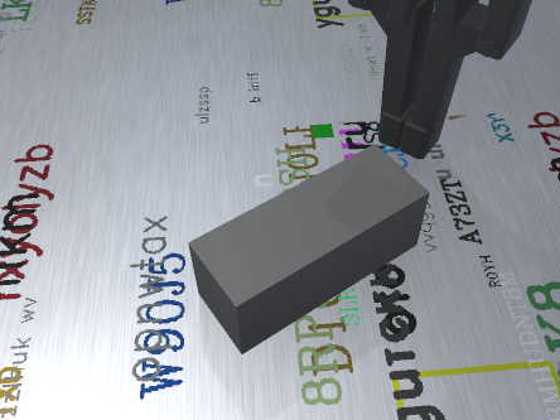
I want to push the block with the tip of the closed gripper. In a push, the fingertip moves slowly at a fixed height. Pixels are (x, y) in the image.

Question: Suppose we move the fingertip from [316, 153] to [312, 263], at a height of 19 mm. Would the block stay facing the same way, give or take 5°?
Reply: No.
